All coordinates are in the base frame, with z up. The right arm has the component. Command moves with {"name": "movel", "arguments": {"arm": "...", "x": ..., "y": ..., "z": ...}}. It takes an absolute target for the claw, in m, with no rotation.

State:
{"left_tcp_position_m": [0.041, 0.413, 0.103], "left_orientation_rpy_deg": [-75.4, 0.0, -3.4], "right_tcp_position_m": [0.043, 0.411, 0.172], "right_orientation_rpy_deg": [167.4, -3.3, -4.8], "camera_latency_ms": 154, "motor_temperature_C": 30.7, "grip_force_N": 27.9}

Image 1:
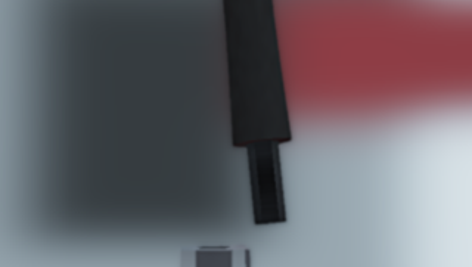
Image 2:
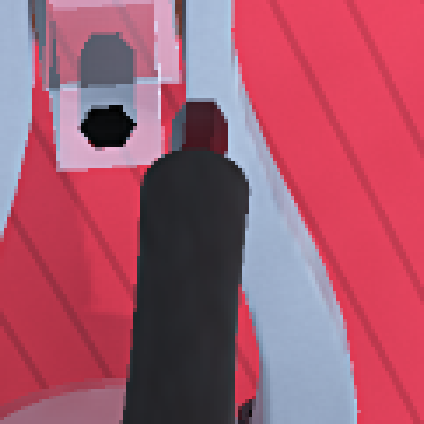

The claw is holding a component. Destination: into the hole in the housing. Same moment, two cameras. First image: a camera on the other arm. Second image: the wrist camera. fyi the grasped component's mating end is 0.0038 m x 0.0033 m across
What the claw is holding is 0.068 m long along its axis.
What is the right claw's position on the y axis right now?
0.411 m
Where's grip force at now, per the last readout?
27.9 N
